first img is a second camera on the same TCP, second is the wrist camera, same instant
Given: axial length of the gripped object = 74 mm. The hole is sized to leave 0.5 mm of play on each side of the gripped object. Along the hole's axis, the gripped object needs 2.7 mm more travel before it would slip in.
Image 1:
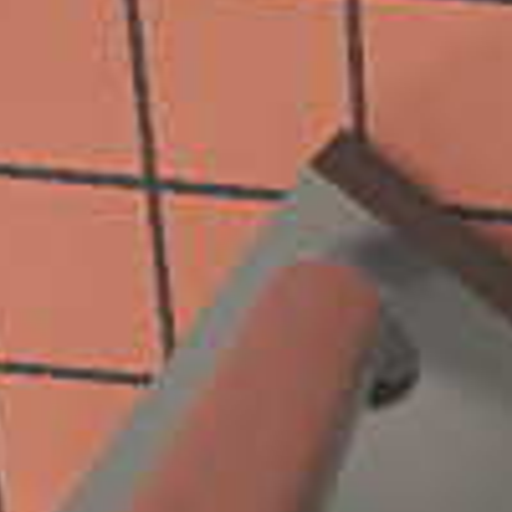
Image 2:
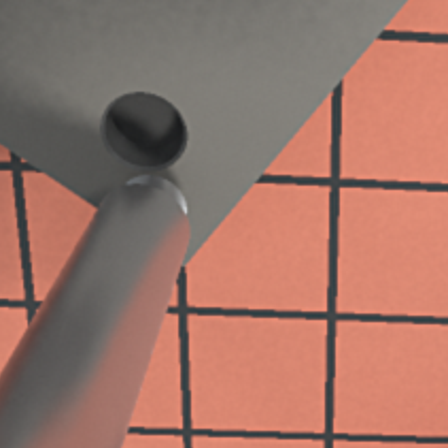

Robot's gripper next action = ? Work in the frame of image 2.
Tilt the gripped object's back end 6 degrees right, pivoting on its tip. Move the gripped object 2.4 mm left and 6.0 mm toward the camera. Then slide it straight in.
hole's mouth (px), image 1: [365, 359]
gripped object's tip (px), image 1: [338, 291]
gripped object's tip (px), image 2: [153, 205]
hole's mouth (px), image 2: [144, 132]
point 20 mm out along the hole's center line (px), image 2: [120, 230]
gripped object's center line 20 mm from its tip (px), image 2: [109, 303]
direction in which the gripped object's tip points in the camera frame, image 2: [0.01, -0.58, 0.81]
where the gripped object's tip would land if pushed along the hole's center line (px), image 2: [155, 192]
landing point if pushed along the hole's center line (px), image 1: [349, 277]
